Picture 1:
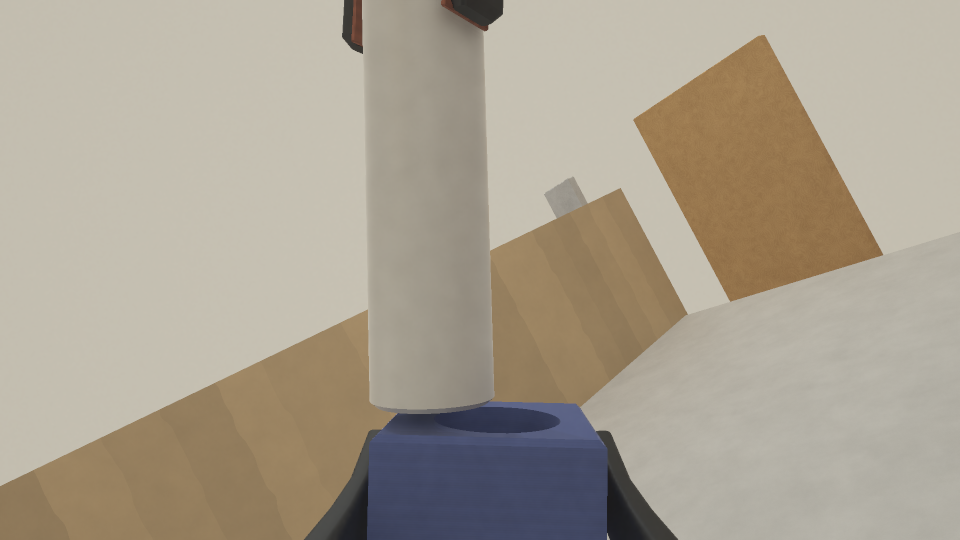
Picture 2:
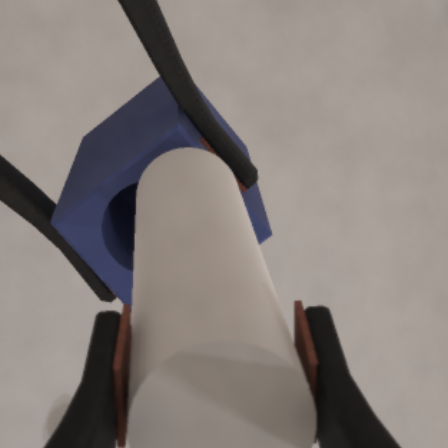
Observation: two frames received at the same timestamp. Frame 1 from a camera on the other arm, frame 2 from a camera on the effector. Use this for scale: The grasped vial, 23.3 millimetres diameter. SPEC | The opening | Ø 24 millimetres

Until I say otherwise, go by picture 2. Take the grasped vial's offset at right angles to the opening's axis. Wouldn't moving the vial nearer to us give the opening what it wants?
No

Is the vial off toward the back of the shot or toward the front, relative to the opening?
Toward the front

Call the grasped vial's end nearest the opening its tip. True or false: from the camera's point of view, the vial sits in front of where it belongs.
True

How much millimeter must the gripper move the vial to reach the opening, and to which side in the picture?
8 mm to the left

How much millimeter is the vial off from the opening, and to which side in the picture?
8 mm to the right

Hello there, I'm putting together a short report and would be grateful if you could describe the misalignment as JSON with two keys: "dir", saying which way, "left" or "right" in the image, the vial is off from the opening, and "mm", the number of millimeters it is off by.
{"dir": "right", "mm": 8}

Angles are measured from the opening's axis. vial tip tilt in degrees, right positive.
-2

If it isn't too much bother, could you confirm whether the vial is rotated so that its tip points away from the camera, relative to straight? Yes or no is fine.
Yes

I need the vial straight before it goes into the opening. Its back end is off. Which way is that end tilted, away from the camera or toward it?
Toward the camera.

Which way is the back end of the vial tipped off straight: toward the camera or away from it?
The back end is tipped toward the camera.
